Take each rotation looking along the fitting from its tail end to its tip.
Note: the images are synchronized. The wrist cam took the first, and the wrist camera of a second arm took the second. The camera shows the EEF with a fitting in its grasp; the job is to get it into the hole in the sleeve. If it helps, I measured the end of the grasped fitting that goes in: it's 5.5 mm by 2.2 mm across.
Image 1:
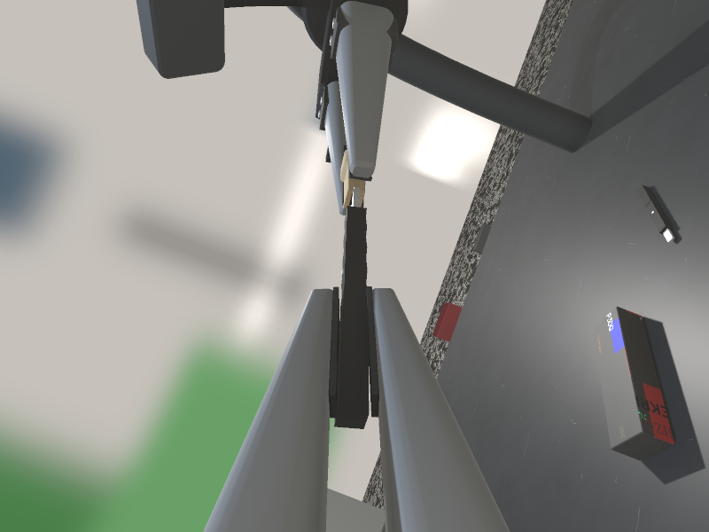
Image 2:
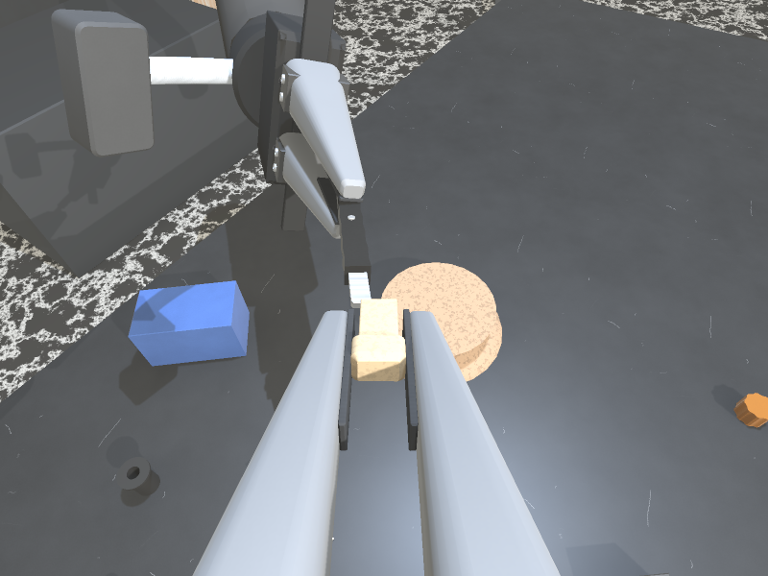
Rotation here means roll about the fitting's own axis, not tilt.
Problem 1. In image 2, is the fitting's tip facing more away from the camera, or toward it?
toward

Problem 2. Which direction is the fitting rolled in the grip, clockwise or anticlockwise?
clockwise

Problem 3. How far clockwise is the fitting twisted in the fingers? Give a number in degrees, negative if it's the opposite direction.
9
